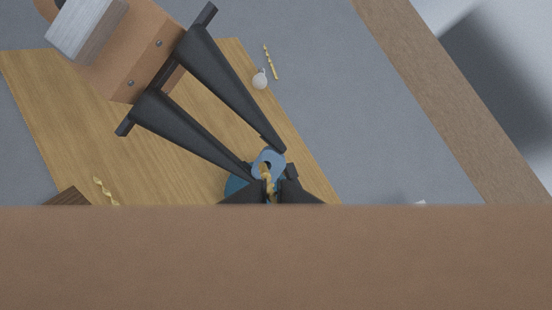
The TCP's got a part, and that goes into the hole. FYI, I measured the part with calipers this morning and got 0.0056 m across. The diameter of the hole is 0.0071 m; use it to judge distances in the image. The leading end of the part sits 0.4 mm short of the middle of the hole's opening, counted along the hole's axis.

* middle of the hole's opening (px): (266, 165)
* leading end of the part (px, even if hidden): (262, 165)
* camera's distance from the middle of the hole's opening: 20.1 cm
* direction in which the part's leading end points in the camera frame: [-0.11, -0.16, 0.98]
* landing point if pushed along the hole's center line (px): (262, 165)
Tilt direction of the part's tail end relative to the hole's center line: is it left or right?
right
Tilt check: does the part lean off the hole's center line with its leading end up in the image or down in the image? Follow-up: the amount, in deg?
down, 1 degree
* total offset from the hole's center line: 3 mm
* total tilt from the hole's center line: 6 degrees
